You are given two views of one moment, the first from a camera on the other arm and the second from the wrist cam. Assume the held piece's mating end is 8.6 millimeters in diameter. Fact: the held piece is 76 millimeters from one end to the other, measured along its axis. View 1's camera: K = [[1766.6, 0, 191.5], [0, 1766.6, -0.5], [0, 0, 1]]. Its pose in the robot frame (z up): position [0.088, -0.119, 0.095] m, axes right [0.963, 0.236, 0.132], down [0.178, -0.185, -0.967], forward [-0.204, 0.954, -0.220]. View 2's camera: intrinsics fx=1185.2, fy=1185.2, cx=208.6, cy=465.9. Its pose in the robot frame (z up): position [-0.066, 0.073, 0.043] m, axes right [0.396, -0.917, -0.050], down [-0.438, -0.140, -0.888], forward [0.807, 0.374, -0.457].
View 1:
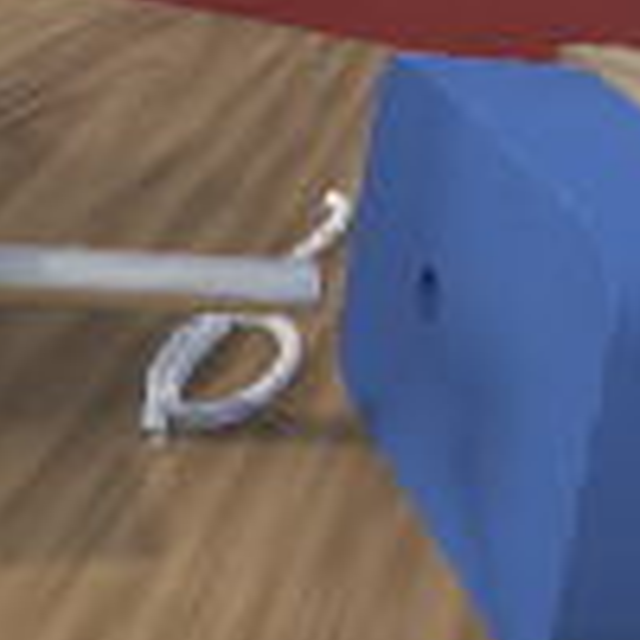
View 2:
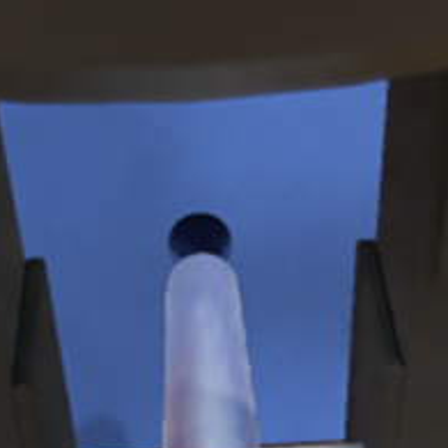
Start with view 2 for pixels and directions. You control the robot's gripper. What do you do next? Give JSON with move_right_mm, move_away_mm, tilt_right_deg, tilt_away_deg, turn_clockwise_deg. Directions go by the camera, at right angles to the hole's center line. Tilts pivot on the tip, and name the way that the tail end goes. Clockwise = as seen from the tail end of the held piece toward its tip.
{"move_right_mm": 0.0, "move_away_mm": 0.0, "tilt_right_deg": 0, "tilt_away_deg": 0, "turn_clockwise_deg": 0}
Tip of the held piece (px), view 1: (317, 289)
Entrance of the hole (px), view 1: (428, 295)
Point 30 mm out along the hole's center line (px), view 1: (238, 285)
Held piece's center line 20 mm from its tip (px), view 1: (188, 283)
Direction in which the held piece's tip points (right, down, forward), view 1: [0.97, 0.08, 0.21]
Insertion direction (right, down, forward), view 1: [0.97, 0.08, 0.21]
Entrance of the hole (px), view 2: (200, 244)
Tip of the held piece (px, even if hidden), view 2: (202, 285)
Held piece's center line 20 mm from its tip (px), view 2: (205, 345)
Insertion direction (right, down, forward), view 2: [-0.02, -0.46, 0.89]
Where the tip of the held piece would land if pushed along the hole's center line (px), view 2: (200, 243)
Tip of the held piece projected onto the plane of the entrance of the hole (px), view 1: (428, 295)
